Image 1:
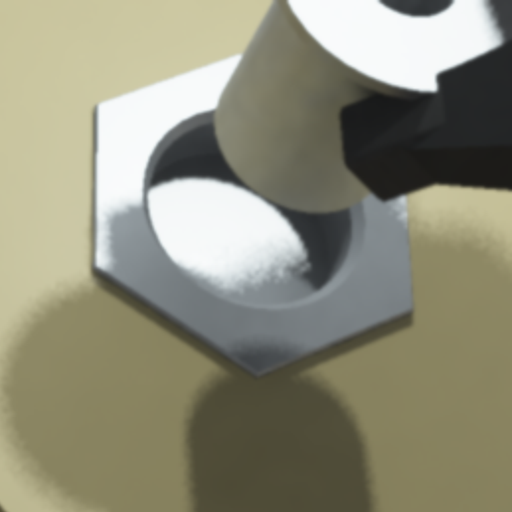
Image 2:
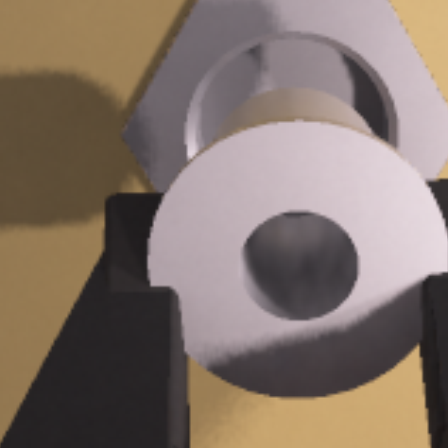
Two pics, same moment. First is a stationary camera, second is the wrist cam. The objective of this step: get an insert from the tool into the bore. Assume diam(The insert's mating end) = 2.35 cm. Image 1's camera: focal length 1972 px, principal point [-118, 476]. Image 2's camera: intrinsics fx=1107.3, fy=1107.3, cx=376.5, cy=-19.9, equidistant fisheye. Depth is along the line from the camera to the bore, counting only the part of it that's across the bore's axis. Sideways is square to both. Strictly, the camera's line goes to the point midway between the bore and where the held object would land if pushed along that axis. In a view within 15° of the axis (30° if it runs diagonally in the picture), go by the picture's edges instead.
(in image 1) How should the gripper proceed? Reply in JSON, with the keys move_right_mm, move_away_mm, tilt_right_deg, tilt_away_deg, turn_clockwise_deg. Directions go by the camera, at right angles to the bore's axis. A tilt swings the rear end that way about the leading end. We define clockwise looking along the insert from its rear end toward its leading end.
{"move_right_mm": 0.0, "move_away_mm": 0.0, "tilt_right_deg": 0, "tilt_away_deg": 0, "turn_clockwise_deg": 0}
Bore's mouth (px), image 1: [254, 205]
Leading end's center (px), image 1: [302, 133]
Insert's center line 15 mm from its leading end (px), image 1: [346, 65]
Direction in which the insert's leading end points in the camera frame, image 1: [-0.17, 0.39, 0.91]
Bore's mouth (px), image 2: [292, 136]
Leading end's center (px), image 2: [294, 172]
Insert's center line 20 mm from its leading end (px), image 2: [296, 223]
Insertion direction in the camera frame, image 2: [-0.09, -0.13, 0.99]
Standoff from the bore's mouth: 18 mm
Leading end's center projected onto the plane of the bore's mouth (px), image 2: [292, 136]
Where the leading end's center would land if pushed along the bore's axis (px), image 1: [254, 205]
